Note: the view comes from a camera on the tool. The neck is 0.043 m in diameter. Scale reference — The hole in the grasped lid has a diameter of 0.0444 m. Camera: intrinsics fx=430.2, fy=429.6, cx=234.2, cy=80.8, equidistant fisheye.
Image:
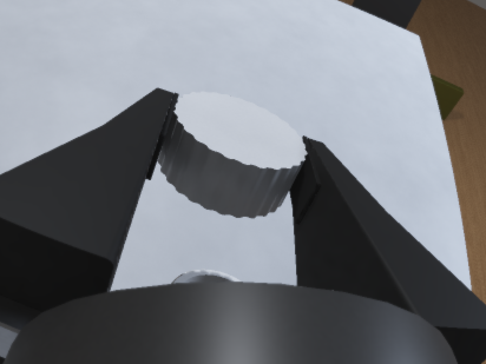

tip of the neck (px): [218, 306]
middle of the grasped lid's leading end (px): [222, 172]
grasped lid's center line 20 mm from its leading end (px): [242, 126]
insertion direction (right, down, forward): [-0.34, 0.88, 0.33]
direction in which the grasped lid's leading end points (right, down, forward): [-0.34, 0.88, 0.33]
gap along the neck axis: 53.2 mm
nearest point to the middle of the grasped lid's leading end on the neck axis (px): [269, 213]
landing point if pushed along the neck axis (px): [181, 268]

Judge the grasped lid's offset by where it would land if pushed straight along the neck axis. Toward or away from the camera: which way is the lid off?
Away from the camera

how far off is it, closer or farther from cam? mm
farther, 11.1 mm
